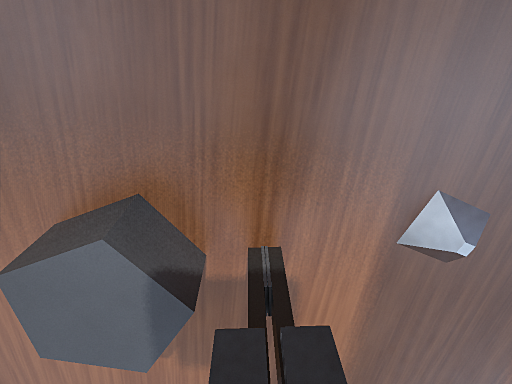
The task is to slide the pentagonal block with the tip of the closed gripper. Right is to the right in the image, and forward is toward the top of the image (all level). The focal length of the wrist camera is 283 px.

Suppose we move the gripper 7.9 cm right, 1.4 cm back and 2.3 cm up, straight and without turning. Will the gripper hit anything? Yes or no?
No

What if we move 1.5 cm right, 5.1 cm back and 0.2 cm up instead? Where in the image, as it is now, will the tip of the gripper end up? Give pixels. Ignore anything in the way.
[288, 327]

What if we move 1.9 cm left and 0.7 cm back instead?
[229, 269]
